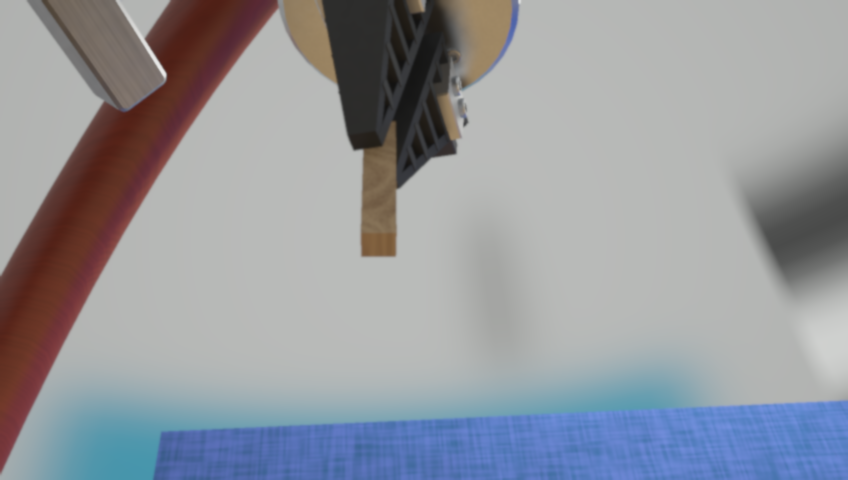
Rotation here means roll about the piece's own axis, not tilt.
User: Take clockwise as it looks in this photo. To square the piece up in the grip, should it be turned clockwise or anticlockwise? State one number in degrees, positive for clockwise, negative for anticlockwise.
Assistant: -17
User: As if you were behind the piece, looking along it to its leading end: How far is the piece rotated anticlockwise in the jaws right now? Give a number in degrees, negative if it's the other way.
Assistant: 17
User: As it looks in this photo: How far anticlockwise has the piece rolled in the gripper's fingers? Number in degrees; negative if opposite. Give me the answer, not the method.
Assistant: -17
